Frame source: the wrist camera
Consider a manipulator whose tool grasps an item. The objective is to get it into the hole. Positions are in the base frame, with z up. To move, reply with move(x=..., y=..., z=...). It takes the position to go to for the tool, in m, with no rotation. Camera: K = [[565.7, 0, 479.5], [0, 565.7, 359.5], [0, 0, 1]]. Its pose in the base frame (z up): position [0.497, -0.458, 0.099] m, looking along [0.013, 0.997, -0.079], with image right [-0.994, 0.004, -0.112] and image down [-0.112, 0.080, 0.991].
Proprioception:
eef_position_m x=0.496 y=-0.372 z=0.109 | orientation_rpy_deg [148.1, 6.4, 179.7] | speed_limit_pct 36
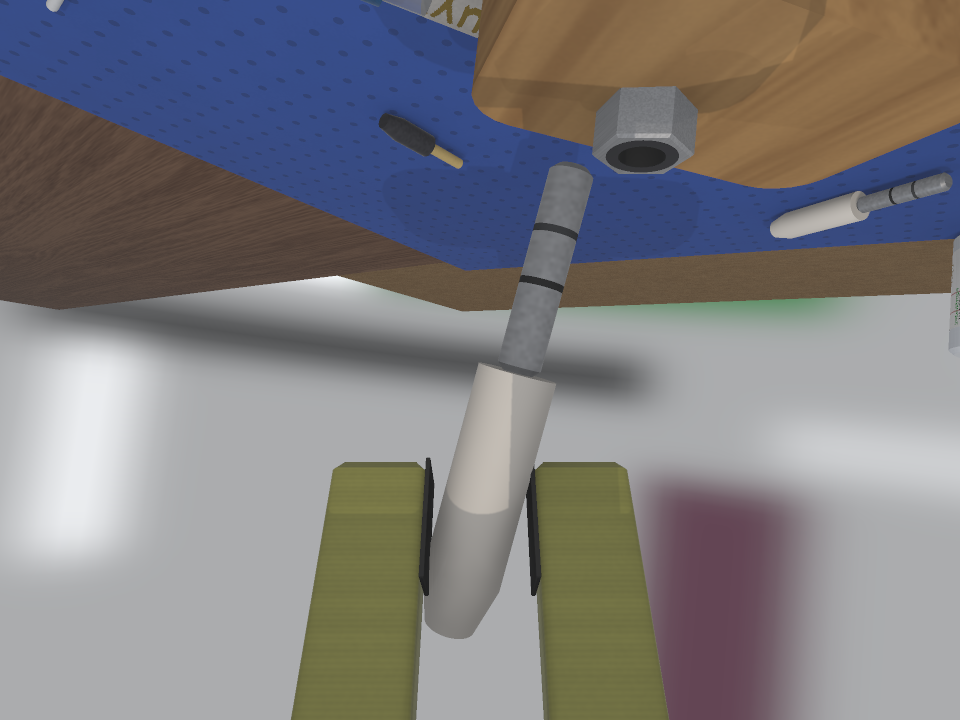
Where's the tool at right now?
x=0.496 y=-0.372 z=0.109

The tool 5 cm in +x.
move(x=0.546, y=-0.372, z=0.109)
